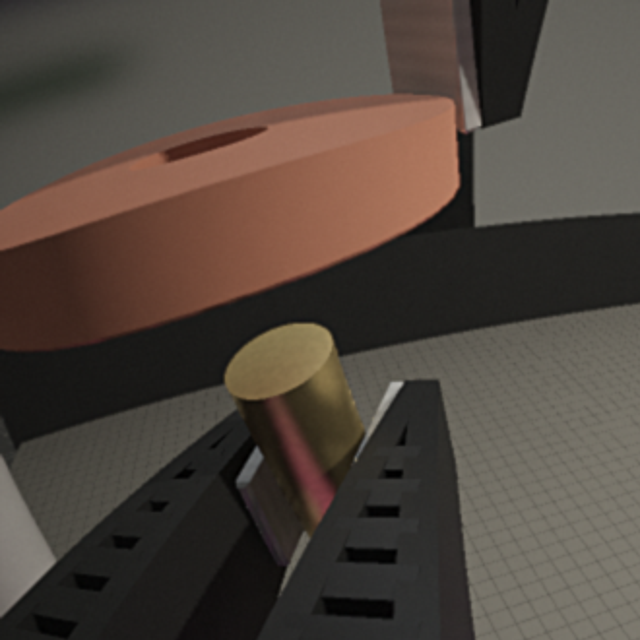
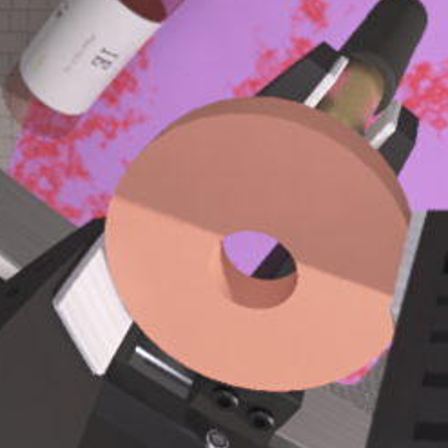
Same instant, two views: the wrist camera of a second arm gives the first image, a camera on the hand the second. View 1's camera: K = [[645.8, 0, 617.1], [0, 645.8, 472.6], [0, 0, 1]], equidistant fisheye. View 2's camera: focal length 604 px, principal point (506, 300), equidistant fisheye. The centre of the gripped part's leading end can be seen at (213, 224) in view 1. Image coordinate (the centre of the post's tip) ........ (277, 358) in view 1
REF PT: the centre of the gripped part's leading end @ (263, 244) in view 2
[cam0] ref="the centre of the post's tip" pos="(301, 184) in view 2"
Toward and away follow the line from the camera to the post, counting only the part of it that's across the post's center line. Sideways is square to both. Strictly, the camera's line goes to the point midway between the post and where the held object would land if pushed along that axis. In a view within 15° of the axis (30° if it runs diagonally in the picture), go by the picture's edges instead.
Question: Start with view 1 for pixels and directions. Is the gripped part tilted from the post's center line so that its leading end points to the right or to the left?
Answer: Left

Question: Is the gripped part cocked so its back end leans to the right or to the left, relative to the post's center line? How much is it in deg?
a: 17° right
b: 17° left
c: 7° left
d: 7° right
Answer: d

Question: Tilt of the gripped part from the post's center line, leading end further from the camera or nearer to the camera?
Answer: Nearer

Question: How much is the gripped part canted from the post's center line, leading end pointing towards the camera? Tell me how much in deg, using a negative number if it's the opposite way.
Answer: 6
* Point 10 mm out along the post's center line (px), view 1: (239, 260)
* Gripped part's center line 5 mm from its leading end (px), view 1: (200, 161)
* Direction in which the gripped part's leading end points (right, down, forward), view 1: [-0.03, 0.77, 0.64]
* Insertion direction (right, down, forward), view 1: [0.00, 0.66, 0.75]
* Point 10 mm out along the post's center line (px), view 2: (280, 226)
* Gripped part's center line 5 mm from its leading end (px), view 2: (255, 266)
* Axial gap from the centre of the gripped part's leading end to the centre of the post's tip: 13.7 mm
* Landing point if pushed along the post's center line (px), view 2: (295, 185)
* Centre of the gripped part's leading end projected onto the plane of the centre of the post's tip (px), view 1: (268, 365)

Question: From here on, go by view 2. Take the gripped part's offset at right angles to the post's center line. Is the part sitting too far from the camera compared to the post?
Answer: Yes

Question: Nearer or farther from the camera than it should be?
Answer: farther
